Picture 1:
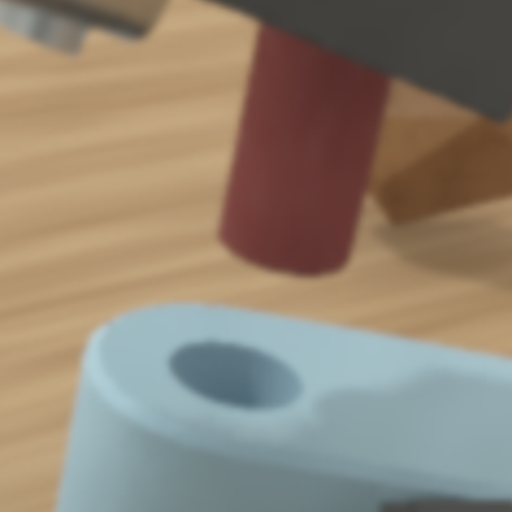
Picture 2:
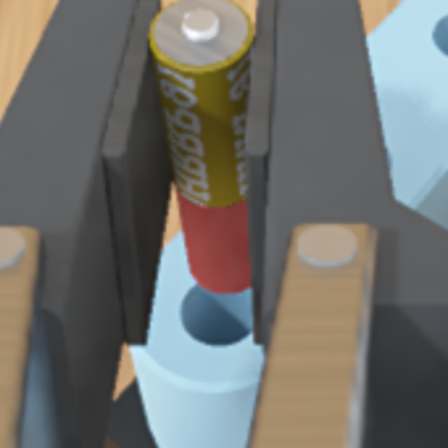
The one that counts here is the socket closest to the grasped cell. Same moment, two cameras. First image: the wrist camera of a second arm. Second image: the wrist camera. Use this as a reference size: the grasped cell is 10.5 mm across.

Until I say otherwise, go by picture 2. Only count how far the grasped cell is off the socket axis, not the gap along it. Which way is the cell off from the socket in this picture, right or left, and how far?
Right, 1.8 mm
